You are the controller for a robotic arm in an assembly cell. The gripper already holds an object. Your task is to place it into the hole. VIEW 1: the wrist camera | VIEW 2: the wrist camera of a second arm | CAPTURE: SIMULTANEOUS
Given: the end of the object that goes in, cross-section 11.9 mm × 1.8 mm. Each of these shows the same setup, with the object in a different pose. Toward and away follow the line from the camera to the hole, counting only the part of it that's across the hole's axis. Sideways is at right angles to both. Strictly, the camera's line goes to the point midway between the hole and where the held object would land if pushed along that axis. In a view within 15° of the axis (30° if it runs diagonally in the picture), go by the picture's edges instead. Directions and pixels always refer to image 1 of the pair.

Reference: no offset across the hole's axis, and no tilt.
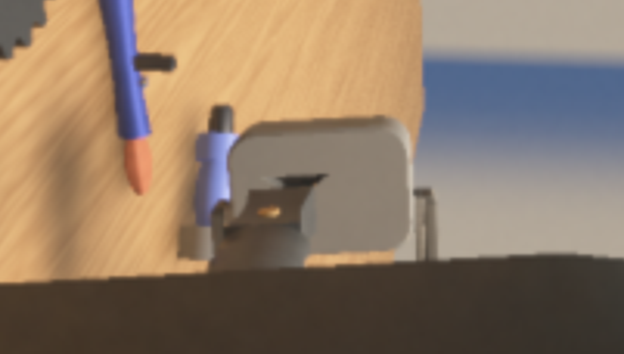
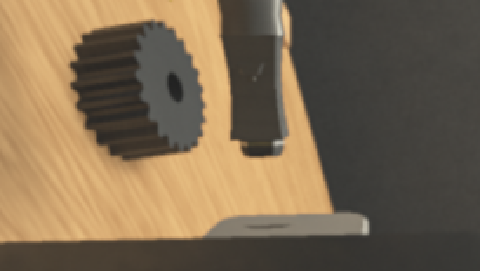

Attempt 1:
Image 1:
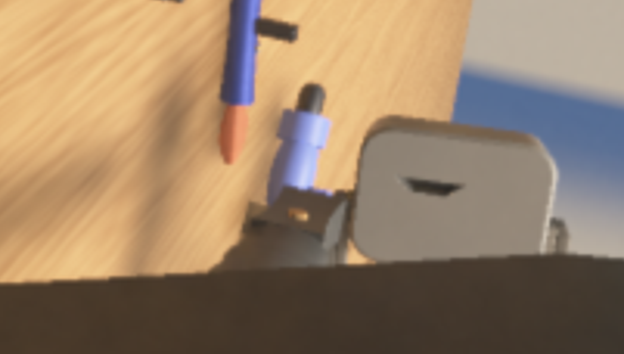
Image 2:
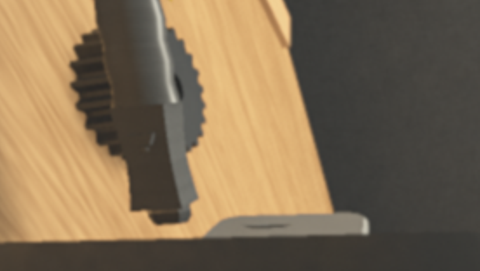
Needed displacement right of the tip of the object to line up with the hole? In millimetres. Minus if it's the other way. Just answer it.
23
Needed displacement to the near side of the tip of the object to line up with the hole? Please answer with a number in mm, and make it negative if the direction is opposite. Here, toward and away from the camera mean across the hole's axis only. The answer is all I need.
9
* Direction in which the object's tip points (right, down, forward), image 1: [0.06, -0.21, 0.98]
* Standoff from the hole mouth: 3 mm

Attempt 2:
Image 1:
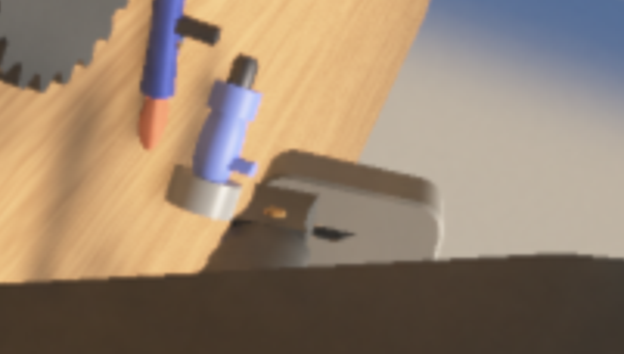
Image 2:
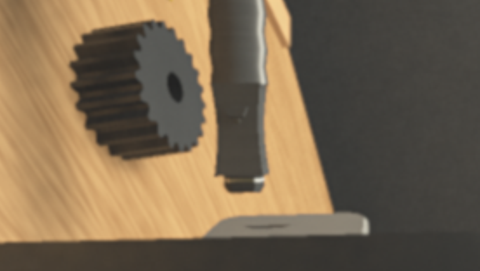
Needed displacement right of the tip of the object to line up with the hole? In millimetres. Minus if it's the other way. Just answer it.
9
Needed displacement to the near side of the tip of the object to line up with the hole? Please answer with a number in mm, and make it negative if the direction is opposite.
-8
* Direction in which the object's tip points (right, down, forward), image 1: [-0.04, -0.22, 0.98]
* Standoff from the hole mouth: 7 mm

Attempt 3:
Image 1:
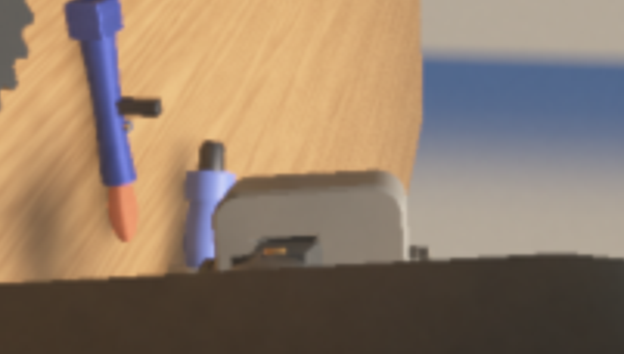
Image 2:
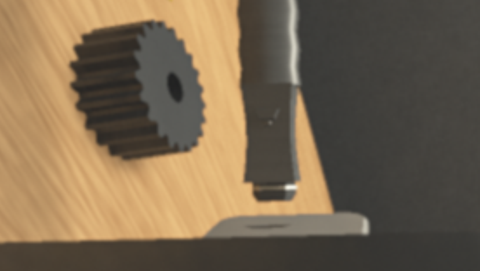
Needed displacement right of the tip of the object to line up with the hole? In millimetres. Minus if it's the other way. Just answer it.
-3
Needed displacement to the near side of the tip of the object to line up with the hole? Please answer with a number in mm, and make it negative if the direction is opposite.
1
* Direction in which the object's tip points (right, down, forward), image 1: [-0.02, 0.00, 1.00]
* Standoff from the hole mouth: 7 mm

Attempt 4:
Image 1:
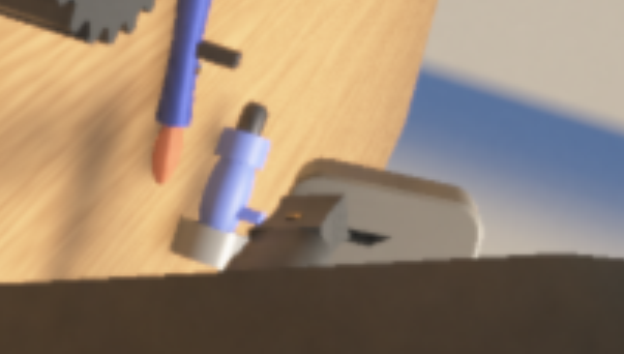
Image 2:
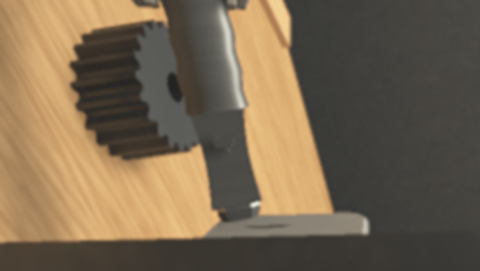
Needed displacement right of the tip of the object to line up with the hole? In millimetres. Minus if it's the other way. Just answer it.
8
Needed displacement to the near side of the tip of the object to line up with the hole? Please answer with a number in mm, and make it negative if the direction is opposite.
-4
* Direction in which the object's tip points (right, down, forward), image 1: [0.07, -0.19, 0.98]
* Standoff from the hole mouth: 1 mm

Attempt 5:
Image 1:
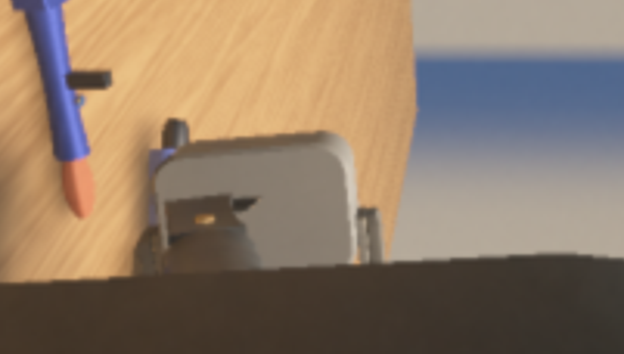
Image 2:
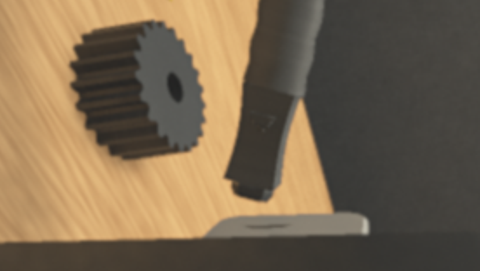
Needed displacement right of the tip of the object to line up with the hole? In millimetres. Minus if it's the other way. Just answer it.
5
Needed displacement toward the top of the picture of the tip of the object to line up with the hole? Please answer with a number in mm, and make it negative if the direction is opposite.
0
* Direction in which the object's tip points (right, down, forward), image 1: [-0.32, -0.18, 0.93]
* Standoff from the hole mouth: 8 mm
